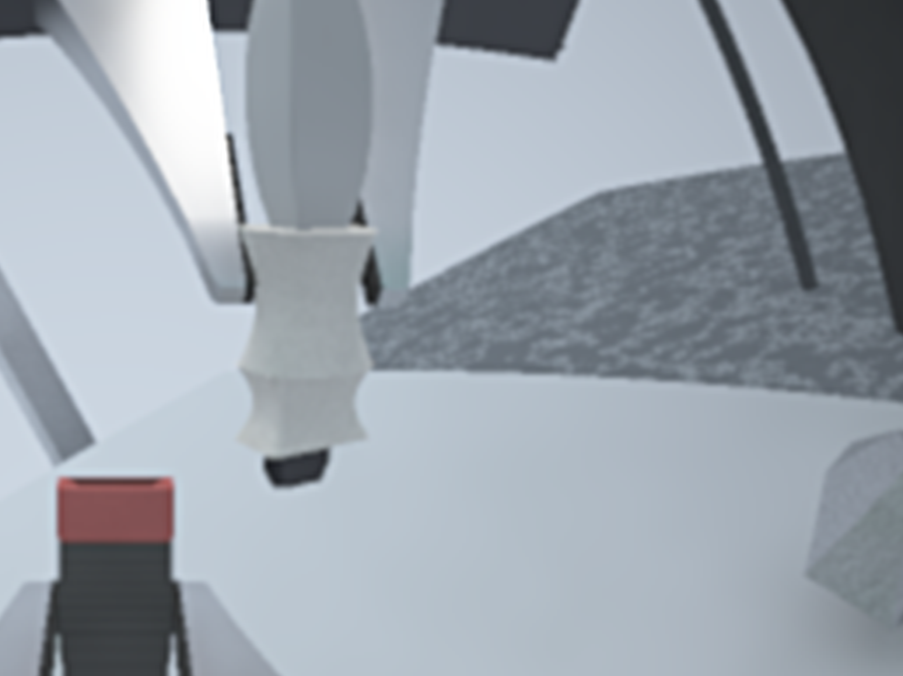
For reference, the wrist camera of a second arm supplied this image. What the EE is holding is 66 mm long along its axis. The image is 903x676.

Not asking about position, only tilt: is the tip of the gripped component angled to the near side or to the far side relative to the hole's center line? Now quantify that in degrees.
far side, 5°

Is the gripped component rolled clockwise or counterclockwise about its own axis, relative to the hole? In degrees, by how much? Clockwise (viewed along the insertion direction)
counterclockwise, 28°

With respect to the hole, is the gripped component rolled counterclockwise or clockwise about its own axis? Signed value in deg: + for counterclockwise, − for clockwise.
28

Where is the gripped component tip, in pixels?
(300, 483)

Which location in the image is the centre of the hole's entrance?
(115, 481)

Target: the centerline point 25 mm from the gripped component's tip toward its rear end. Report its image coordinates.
(307, 295)

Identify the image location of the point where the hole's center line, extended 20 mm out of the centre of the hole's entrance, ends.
(115, 330)

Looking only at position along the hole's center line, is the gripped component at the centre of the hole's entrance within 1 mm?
yes

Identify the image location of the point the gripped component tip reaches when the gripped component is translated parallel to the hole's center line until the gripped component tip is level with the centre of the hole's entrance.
(300, 486)

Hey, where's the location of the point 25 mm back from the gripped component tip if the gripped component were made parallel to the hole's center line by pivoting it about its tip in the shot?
(310, 293)
